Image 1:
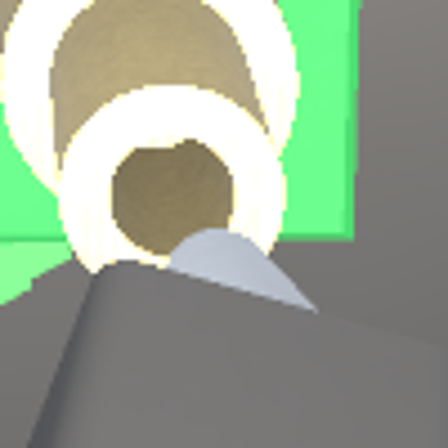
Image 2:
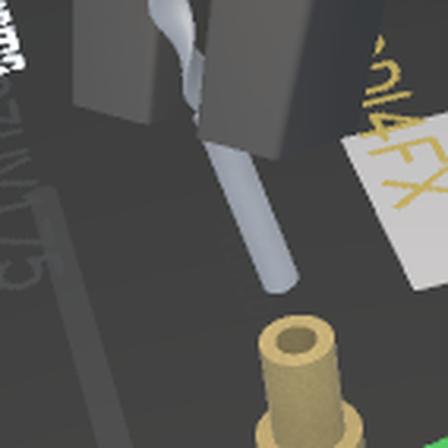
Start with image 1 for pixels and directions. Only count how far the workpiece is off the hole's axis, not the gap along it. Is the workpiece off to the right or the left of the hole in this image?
The right

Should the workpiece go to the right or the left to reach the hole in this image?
The left

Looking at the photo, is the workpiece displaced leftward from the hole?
No
